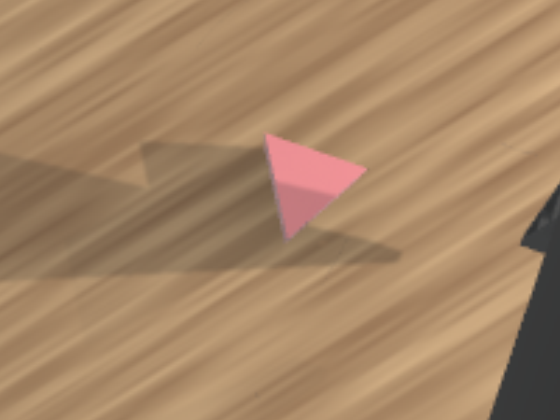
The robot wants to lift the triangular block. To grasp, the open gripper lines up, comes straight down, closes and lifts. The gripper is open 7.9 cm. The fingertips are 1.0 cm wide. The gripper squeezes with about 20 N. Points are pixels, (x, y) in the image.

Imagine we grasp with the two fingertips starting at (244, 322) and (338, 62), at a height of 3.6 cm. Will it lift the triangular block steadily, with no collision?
No.
